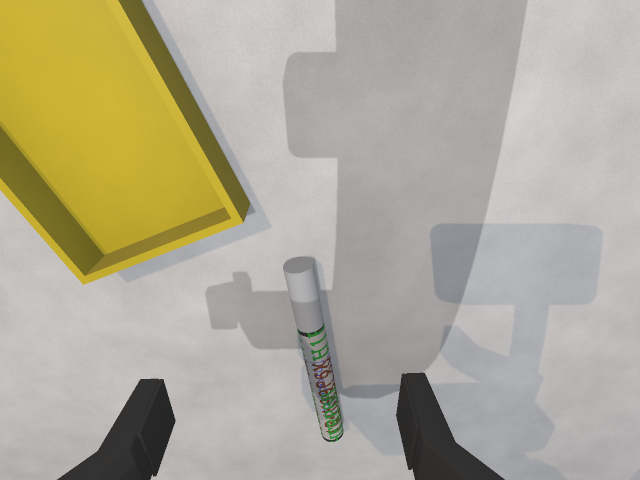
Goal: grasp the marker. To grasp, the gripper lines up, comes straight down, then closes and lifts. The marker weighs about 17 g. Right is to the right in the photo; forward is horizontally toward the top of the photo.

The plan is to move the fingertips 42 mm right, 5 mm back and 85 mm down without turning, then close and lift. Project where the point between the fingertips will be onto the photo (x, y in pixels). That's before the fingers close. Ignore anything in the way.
(375, 264)

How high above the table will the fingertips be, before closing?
8 mm

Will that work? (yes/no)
no
